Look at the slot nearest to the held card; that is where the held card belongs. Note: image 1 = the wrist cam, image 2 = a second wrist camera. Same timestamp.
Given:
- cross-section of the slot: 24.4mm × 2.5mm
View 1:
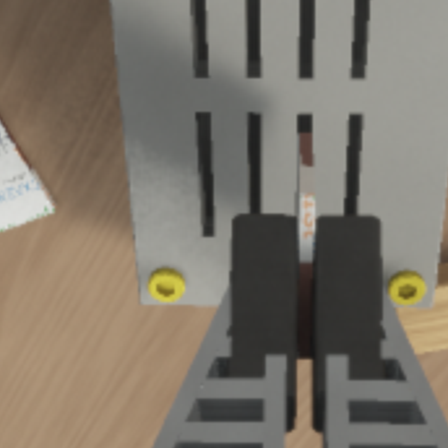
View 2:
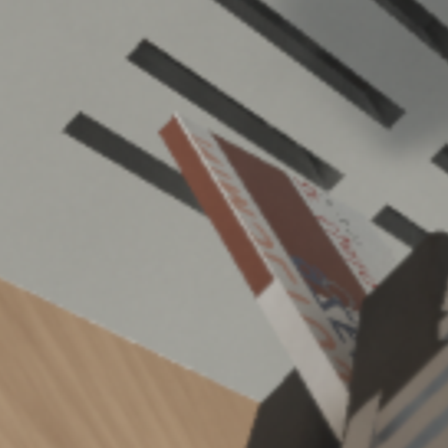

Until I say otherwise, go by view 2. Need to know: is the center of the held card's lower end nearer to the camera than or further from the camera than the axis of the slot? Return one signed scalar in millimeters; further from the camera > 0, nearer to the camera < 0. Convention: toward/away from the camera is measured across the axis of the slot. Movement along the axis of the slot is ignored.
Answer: 0.0
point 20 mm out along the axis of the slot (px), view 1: (304, 241)
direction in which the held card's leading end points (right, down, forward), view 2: [-0.47, -0.64, 0.61]
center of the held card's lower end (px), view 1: (304, 204)
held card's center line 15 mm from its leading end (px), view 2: (349, 298)

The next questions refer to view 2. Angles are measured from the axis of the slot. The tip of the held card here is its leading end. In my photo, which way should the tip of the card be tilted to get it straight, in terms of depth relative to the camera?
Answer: Away from the camera

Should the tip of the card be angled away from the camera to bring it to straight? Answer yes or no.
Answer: yes
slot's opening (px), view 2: (242, 121)

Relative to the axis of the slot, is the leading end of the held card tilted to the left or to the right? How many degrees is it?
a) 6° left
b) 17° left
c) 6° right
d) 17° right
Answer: a

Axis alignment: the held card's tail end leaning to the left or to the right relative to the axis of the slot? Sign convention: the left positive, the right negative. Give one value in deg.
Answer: -6
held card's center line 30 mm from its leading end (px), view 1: (305, 274)
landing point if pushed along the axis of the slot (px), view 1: (303, 178)
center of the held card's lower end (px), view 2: (269, 175)
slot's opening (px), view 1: (303, 178)
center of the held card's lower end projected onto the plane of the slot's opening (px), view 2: (243, 121)
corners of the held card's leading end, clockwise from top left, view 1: (298, 132), (312, 133), (309, 272), (296, 272)
